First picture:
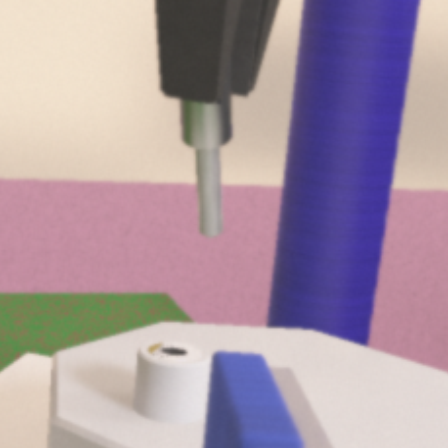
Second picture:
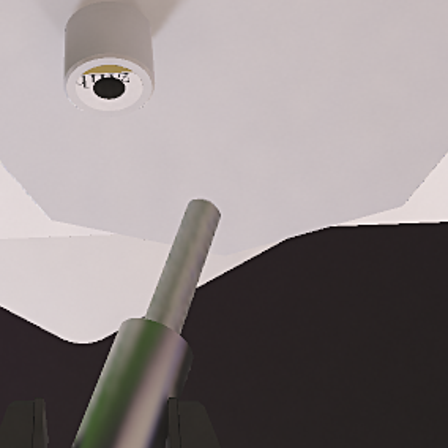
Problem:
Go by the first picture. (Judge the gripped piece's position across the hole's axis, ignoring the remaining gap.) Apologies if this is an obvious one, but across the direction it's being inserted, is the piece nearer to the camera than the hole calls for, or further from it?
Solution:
further
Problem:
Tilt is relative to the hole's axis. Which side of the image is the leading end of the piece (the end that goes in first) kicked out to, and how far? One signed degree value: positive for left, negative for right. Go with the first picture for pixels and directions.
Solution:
-7°
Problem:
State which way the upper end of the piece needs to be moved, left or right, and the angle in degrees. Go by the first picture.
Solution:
Right, 7 degrees
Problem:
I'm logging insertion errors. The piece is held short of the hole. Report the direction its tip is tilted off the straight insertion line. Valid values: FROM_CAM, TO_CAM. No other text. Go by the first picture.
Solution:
FROM_CAM
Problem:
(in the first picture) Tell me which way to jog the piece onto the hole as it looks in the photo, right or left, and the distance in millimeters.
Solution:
Left, 4.1 millimeters
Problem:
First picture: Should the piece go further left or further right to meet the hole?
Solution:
left
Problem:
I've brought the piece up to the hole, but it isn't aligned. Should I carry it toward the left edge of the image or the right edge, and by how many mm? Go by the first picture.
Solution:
The left edge, 4.1 mm
